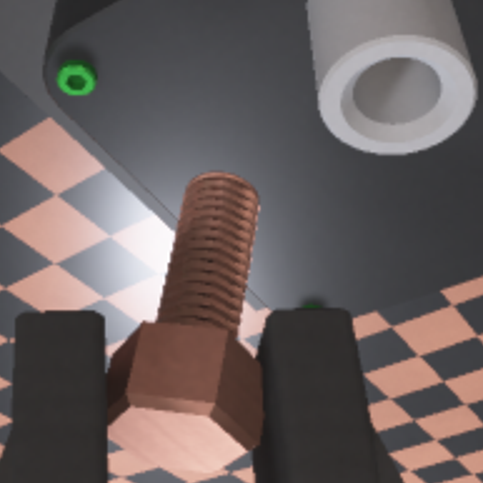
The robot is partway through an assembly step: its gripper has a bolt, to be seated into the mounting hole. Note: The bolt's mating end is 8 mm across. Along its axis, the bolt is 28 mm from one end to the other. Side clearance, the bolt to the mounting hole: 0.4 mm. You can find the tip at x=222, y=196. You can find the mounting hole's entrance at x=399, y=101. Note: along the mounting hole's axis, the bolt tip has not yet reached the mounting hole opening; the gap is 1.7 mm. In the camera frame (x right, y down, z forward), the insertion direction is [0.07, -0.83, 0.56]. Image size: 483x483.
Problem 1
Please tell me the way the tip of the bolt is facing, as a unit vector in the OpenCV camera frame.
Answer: [0.21, -0.81, 0.54]
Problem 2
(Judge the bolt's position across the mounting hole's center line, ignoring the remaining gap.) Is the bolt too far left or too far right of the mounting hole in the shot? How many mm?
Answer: Left, 18 mm
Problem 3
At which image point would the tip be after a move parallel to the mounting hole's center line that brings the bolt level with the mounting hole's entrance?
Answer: x=222, y=183
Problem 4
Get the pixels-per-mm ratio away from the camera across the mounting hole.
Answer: 7.7
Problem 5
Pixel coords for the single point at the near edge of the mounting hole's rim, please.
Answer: x=399, y=66
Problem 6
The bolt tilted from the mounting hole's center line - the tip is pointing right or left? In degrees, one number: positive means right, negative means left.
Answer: 8
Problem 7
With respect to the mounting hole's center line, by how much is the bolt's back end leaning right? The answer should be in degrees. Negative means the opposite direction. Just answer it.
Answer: -8
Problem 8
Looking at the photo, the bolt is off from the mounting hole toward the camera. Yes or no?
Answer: No
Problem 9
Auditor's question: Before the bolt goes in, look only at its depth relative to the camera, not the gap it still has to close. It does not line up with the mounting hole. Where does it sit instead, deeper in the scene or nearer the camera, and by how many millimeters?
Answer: Deeper in the scene, 10 mm
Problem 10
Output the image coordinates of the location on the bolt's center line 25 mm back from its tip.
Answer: x=180, y=410
